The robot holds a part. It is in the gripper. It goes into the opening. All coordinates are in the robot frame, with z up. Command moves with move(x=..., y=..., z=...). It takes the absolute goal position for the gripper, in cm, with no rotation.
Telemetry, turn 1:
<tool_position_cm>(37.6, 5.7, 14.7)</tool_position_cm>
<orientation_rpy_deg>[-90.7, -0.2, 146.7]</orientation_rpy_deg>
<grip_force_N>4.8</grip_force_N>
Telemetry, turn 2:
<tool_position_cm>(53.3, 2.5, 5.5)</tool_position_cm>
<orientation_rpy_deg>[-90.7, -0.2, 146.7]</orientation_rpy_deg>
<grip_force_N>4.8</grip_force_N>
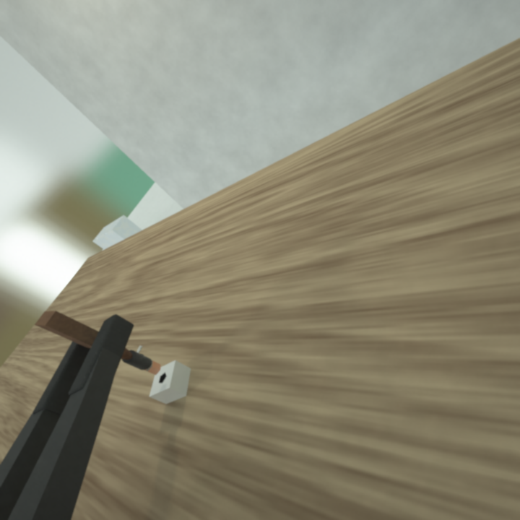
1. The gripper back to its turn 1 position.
move(x=37.6, y=5.7, z=14.7)
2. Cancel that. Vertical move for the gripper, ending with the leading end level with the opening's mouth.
move(x=53.3, y=2.5, z=4.8)
